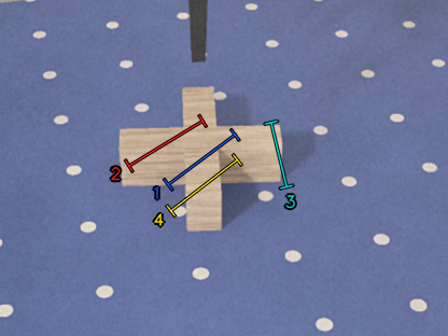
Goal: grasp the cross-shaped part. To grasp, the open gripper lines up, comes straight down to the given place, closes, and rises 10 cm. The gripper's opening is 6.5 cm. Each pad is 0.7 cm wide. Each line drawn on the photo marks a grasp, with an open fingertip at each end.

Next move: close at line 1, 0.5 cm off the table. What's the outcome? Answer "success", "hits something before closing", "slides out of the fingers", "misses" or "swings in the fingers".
success
